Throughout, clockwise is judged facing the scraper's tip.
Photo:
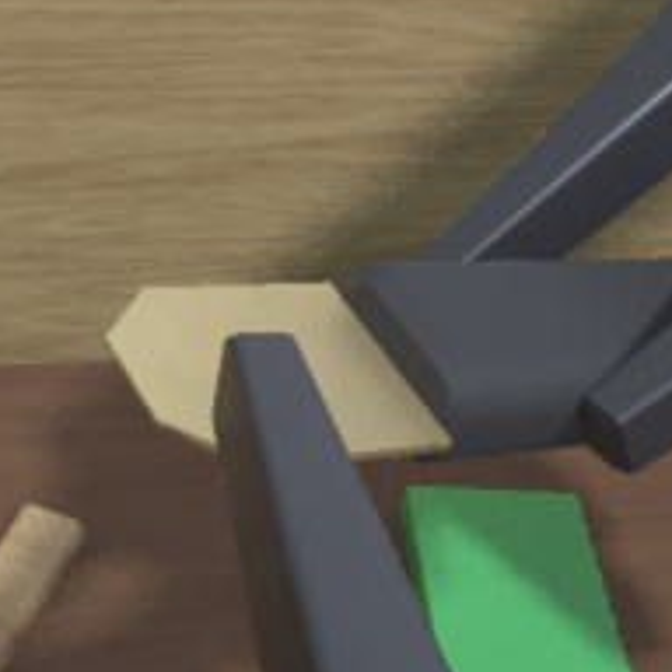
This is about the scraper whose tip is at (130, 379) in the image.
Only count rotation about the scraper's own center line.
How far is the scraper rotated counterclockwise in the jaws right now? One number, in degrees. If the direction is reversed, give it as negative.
-11
